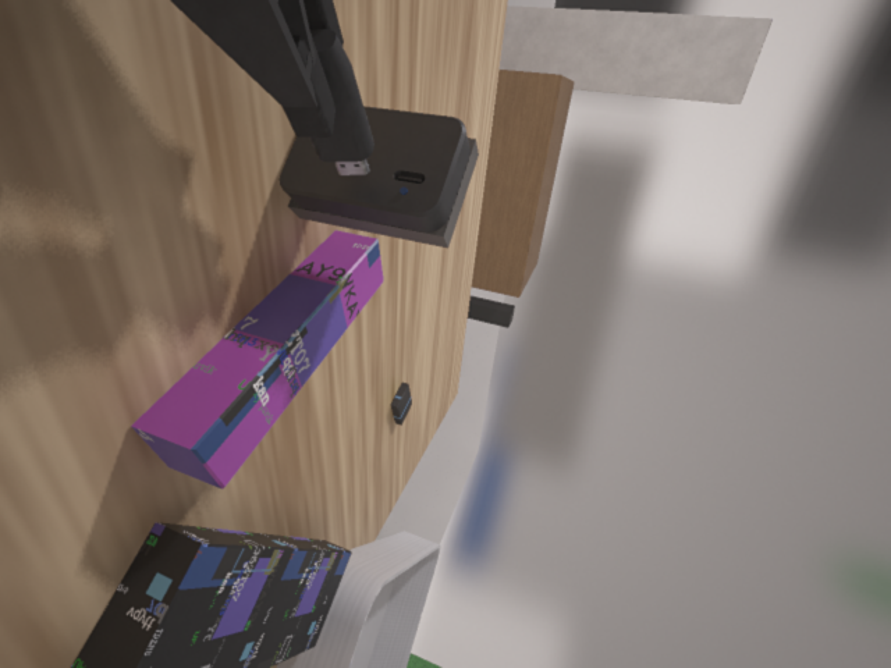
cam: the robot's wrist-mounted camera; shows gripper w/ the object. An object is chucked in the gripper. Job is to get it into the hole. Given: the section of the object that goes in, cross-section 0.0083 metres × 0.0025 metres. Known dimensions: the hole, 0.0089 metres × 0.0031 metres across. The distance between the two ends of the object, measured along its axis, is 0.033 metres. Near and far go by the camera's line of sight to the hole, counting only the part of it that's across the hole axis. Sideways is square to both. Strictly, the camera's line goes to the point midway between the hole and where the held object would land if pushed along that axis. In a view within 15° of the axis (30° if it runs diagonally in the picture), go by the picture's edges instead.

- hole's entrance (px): (409, 176)
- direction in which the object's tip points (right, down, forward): [0.09, 0.42, 0.91]
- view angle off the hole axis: 39°
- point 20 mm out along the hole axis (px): (384, 120)
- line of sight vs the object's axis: 48°
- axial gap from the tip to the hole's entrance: 3.5 mm
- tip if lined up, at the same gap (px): (405, 168)
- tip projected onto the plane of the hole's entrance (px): (359, 180)
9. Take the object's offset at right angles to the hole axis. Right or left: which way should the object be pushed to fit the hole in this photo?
It should be pushed to the right.
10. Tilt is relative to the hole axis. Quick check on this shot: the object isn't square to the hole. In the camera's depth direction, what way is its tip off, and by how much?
Toward the camera, 6°
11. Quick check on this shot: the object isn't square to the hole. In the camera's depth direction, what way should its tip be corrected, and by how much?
Away from the camera, 6°
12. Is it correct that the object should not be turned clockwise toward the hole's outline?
No
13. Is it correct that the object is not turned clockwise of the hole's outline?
Yes
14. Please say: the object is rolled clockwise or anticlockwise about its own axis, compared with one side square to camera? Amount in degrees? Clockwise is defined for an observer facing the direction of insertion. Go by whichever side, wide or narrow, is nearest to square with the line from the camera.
clockwise, 23°
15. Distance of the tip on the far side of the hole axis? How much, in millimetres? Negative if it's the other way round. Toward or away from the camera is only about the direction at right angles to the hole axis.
6.9
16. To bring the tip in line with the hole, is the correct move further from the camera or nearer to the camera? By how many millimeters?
nearer, 6.9 mm
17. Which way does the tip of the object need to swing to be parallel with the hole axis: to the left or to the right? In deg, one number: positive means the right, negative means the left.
9
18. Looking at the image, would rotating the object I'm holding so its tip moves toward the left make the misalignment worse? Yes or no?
Yes
